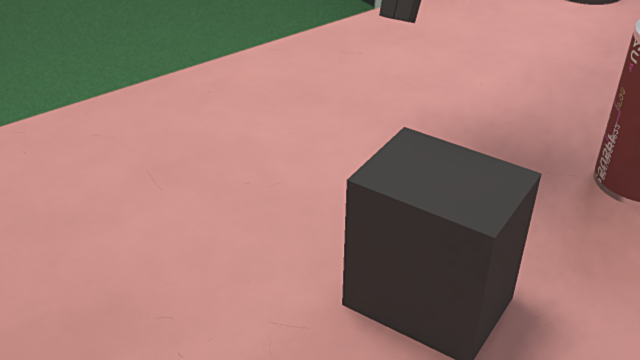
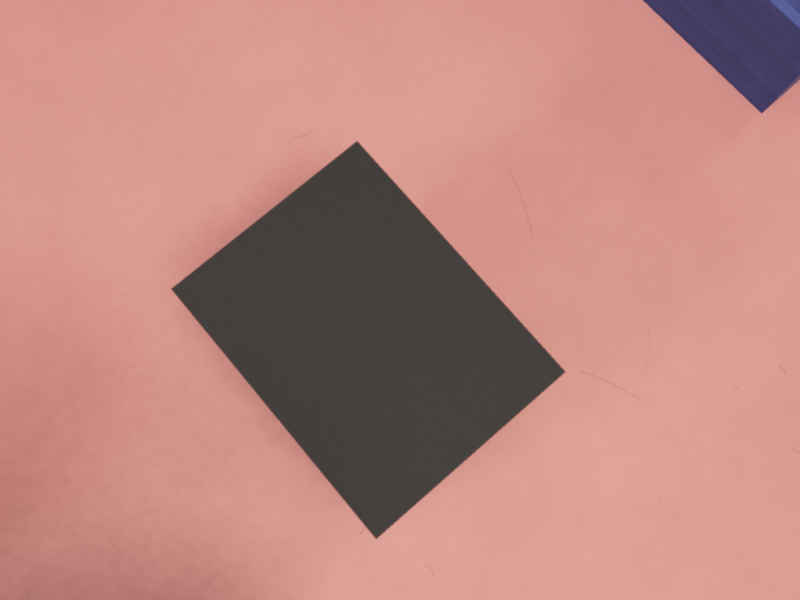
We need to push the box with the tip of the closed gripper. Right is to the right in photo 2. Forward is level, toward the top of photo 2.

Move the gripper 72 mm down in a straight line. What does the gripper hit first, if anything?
Nothing
